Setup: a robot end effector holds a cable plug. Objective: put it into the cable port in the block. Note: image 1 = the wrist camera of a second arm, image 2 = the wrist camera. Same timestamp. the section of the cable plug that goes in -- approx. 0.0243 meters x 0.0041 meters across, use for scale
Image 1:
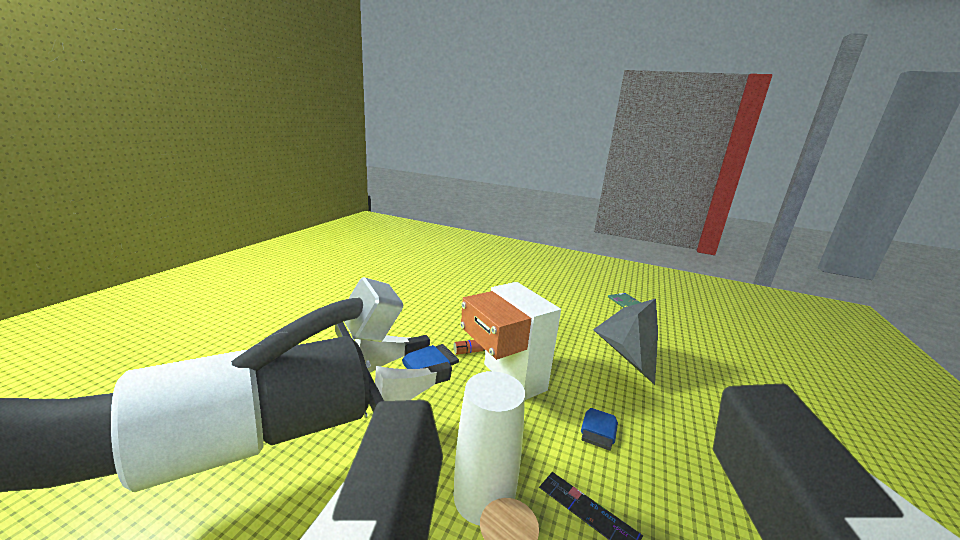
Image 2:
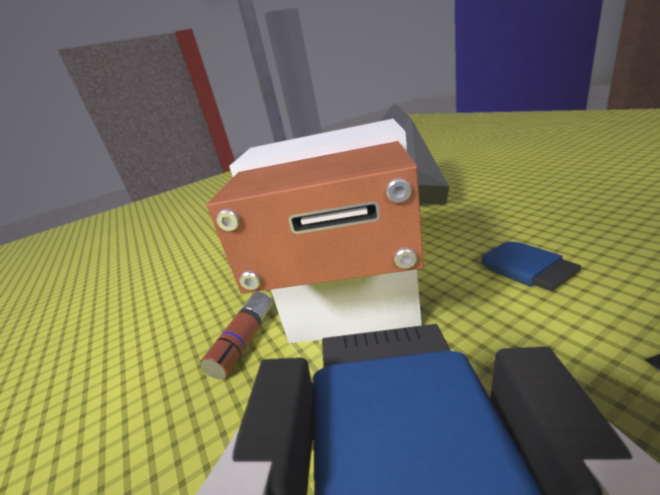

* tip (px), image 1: (450, 353)
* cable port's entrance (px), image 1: (482, 324)
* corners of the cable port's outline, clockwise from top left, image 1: (474, 316), (490, 329), (489, 333), (474, 320)
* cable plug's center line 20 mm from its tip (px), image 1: (430, 360)
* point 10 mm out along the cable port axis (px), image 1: (472, 327)
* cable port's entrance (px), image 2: (333, 218)
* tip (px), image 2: (379, 337)
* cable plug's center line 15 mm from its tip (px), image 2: (396, 398)
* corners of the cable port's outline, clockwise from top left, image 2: (290, 217), (375, 203), (377, 218), (294, 231)
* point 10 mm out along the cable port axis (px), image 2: (332, 233)
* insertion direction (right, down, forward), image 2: [0.06, -0.48, 0.88]
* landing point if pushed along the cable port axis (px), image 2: (368, 253)
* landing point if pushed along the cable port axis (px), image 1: (486, 342)
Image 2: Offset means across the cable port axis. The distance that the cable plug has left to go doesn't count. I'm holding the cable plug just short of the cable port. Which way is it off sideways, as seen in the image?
Right.
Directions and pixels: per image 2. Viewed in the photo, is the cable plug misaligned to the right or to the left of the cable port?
Right
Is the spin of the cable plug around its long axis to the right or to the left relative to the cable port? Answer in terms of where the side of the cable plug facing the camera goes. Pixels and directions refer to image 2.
right
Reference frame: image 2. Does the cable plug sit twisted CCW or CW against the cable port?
It sits twisted 4° CW.
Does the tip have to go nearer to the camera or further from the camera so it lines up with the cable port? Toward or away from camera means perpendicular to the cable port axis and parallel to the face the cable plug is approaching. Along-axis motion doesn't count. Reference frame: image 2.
nearer
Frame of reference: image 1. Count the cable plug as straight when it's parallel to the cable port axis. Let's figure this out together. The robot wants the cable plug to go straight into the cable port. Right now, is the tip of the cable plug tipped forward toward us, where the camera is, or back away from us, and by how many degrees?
Back away from us, 4 degrees.
